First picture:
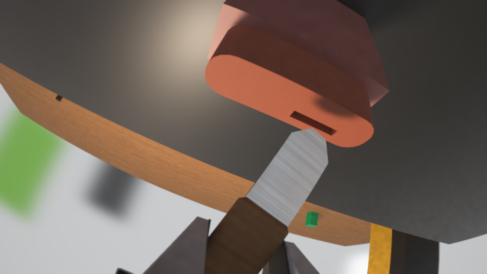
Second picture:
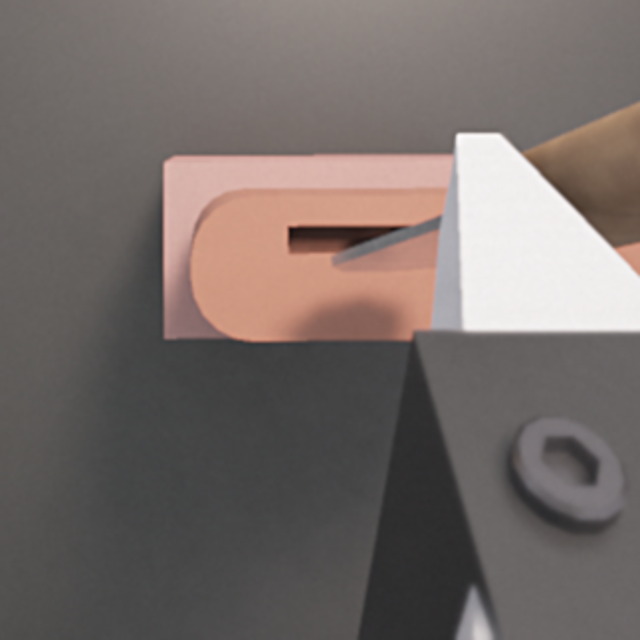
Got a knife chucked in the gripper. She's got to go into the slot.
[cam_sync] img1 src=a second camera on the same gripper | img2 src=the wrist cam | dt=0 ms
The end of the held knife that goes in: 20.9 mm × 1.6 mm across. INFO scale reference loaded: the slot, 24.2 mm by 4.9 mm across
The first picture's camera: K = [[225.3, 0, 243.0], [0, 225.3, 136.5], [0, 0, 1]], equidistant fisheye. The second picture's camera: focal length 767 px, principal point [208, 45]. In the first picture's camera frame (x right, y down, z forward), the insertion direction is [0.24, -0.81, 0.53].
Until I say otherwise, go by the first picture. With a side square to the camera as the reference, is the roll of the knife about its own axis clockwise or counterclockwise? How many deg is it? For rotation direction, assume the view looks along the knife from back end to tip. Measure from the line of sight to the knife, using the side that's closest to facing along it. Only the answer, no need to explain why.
Clockwise, 17°
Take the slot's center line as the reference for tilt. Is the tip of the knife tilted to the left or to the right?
The tip is tilted to the right.
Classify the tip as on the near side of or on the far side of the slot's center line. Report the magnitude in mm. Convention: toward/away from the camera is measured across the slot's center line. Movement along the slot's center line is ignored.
Near side, 3.2 mm
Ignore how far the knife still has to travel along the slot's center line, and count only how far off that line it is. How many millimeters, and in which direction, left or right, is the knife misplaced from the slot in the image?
2.3 mm, right
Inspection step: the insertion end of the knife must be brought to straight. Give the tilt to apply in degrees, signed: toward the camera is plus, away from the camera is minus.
-6°
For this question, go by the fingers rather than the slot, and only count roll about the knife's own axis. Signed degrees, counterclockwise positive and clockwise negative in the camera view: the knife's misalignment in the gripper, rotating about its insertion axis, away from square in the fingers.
3°
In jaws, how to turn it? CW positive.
+3°
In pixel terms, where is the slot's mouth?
[314, 123]
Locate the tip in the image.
[318, 134]
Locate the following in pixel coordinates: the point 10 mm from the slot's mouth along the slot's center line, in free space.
[312, 141]
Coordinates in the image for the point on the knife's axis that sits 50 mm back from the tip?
[250, 233]
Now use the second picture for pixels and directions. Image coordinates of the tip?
[365, 269]
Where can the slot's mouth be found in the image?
[356, 239]
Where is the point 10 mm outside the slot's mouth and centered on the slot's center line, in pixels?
[369, 246]
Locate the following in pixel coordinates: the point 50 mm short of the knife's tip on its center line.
[594, 197]
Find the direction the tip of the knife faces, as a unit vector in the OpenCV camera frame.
[-0.32, 0.41, 0.85]
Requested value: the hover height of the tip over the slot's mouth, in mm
8.2 mm
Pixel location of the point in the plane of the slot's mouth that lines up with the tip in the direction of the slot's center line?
[355, 262]
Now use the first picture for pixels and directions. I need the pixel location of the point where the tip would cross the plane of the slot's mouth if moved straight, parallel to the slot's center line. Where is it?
[319, 119]
